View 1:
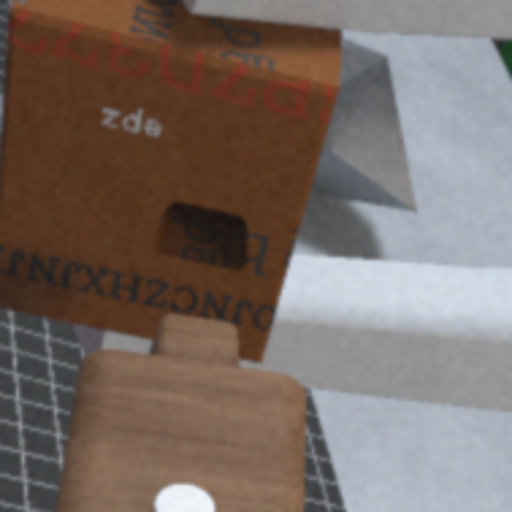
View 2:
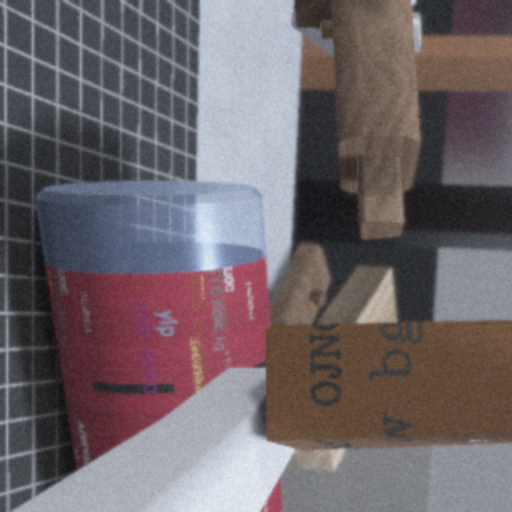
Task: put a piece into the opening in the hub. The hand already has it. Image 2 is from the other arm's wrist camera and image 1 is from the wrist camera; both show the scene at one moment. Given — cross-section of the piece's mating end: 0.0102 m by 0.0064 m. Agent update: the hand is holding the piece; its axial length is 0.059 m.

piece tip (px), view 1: (196, 339)
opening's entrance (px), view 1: (203, 235)
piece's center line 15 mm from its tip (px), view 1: (187, 436)
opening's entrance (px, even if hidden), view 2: (397, 335)
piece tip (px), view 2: (381, 230)
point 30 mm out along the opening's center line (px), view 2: (391, 144)
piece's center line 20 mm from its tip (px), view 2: (374, 102)
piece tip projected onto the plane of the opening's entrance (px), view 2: (384, 334)
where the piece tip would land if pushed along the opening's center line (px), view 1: (208, 250)
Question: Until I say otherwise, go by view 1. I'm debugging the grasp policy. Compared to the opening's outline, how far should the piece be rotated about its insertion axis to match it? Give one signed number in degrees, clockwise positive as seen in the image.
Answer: 3.5°
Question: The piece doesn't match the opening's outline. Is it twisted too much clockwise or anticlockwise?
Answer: anticlockwise
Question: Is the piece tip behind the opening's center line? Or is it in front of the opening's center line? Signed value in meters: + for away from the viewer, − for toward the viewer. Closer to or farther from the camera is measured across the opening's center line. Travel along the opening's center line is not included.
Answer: 0.0019
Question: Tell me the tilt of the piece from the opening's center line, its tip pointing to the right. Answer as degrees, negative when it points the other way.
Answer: -1.6
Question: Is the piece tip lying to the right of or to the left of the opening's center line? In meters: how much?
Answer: right, 0.0009 m
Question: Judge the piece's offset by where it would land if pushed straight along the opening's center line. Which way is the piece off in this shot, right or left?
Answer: It's off to the right.
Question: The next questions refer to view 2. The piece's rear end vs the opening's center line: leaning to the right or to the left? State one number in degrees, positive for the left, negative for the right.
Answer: 1.5
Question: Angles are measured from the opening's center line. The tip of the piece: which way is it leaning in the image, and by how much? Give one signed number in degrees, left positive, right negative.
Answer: -1.5°
